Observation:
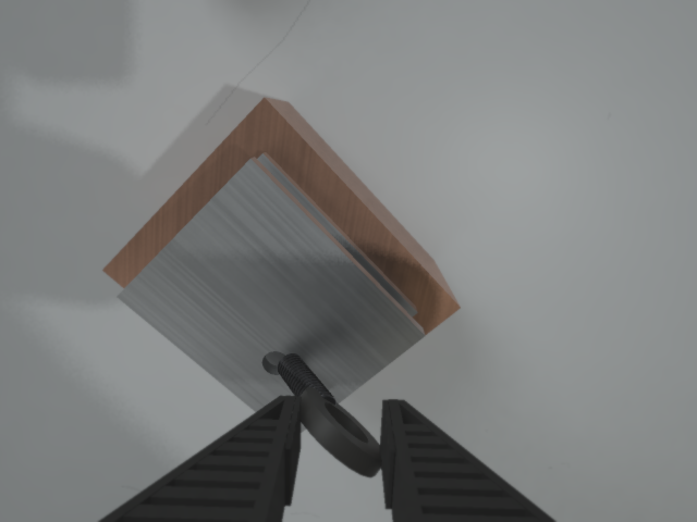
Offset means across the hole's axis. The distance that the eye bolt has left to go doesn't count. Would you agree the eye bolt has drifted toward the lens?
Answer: Yes
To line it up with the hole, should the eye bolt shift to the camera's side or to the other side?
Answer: the other side
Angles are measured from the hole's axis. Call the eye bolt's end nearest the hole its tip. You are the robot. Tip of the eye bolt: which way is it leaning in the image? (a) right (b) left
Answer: b
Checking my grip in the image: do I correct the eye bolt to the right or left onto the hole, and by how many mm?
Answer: Left, 4 mm
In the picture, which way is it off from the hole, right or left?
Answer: right
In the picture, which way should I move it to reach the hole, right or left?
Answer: left
